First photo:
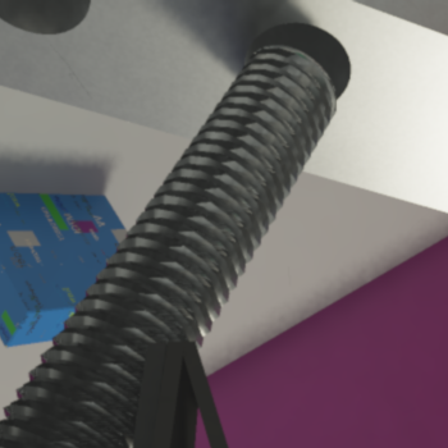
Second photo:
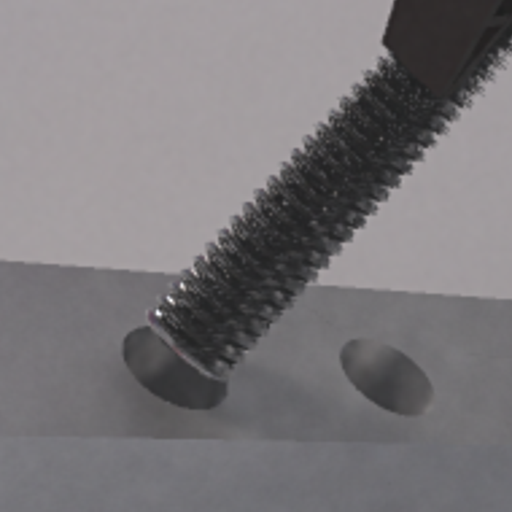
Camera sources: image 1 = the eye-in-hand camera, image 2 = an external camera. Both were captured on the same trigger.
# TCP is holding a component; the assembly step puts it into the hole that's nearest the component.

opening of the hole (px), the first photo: (298, 70)
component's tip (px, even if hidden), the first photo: (292, 87)
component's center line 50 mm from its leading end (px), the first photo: (135, 335)
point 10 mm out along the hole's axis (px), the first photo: (296, 114)
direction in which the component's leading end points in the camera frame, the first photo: [0.36, -0.80, 0.48]
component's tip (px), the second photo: (184, 347)
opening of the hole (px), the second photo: (175, 367)
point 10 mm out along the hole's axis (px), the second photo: (209, 316)
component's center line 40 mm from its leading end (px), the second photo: (373, 138)
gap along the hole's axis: 2.9 mm
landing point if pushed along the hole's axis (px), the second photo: (175, 361)
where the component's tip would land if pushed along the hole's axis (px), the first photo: (292, 75)

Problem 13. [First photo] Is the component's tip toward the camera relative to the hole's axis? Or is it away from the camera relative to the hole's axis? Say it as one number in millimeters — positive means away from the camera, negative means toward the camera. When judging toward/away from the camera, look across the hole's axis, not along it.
1.0

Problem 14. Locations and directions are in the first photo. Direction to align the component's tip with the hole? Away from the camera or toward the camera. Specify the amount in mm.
toward, 1.0 mm

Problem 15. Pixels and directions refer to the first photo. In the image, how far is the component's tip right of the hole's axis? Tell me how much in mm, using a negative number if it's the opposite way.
-0.8

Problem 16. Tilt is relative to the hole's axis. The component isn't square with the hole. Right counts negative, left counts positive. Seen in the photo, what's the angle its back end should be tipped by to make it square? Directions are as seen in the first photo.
-22°

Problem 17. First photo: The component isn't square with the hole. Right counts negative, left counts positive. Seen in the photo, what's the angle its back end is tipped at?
22°
